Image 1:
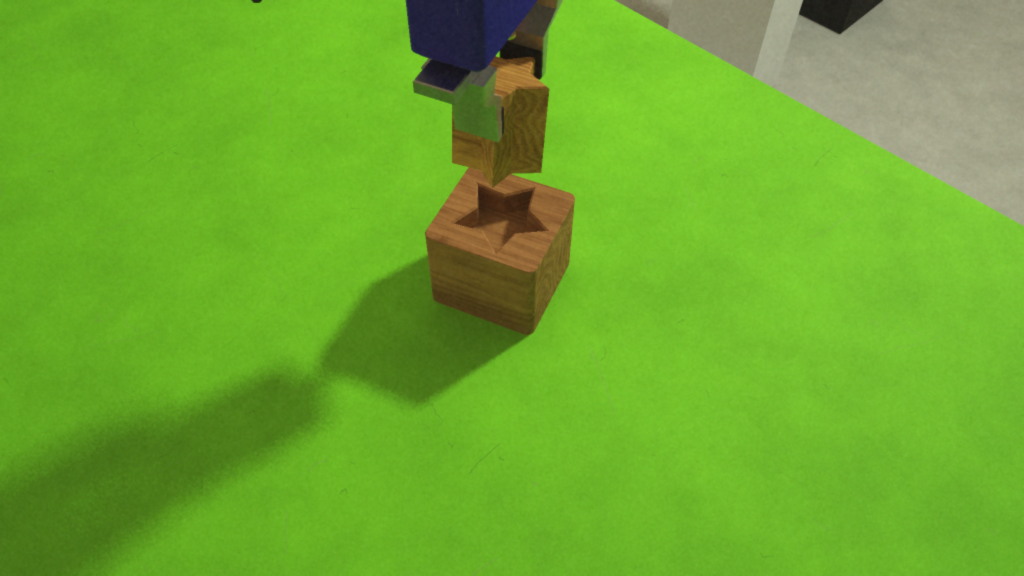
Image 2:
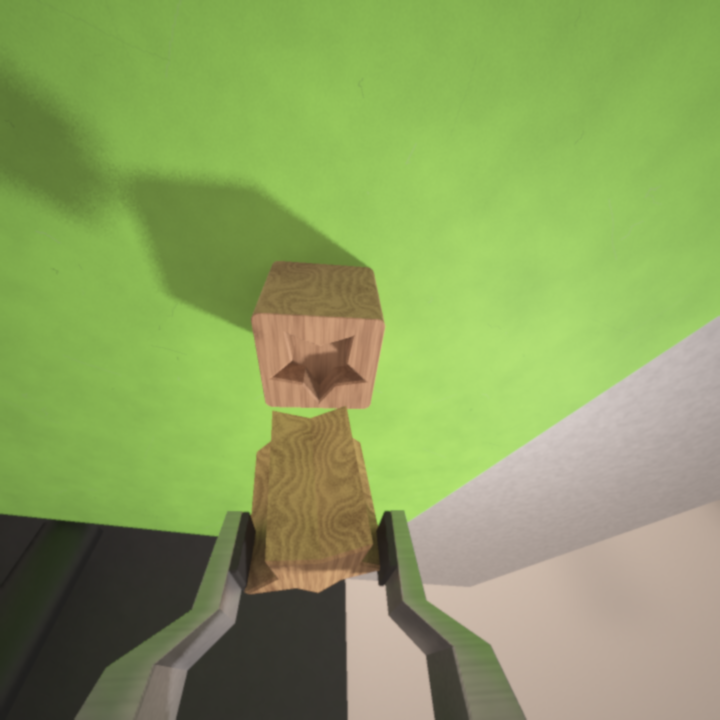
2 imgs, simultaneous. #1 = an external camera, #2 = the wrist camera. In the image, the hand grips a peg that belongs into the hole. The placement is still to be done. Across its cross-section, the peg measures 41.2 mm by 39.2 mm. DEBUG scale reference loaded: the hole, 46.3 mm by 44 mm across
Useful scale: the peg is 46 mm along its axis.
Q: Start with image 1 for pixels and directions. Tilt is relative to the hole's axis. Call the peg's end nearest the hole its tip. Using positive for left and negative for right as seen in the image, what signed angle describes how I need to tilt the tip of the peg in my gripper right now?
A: -2.9°
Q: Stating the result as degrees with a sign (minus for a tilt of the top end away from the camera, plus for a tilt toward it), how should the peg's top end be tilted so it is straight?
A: +6.5°
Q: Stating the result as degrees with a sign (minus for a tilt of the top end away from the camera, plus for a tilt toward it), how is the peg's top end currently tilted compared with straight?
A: -6.5°
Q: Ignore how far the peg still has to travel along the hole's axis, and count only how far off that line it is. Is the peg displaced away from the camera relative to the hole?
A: No
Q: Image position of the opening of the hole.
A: (501, 214)
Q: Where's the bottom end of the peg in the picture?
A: (498, 160)
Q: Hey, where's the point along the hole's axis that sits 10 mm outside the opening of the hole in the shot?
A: (501, 201)
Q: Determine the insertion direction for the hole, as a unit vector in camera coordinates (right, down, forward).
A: [0.00, 0.61, 0.79]
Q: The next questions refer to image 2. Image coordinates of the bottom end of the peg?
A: (310, 435)
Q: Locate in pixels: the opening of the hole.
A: (319, 368)
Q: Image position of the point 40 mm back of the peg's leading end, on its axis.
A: (318, 551)
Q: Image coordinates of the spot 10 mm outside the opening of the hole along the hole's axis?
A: (318, 383)
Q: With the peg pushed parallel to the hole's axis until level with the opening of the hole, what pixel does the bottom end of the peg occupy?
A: (315, 368)
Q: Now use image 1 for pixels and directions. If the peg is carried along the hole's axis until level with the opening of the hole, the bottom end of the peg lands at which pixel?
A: (499, 216)
